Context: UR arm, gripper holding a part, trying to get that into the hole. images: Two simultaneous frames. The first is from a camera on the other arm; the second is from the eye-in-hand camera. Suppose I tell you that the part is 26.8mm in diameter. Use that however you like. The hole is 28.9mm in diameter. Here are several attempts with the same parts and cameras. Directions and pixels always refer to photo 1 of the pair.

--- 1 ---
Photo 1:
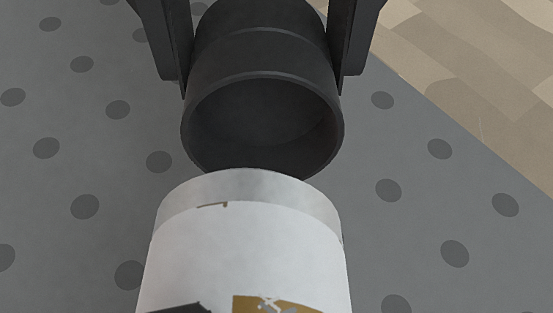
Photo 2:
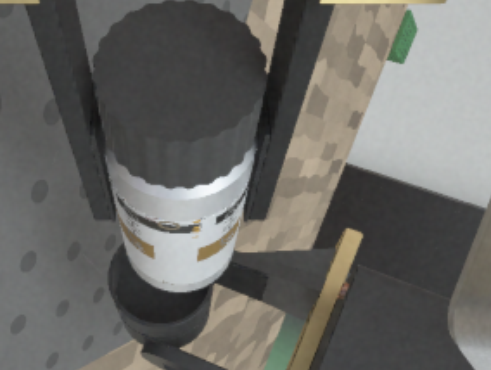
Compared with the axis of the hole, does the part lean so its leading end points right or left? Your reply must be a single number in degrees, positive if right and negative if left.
2

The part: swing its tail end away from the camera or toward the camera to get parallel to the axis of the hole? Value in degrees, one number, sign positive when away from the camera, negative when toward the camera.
0

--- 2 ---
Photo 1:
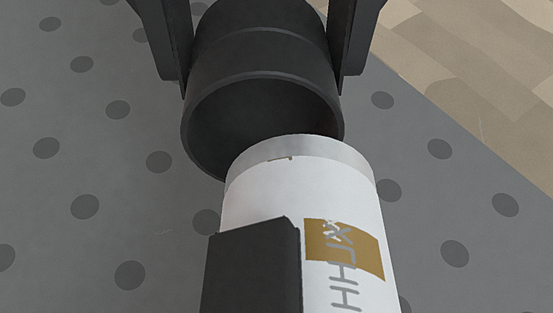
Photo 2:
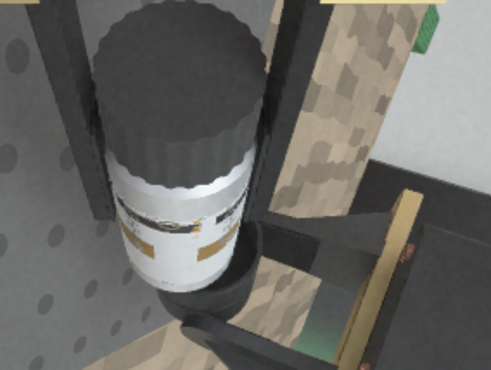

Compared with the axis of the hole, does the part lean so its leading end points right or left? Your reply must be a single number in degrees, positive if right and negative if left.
2

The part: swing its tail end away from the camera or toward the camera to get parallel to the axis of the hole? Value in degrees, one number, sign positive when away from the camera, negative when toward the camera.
2
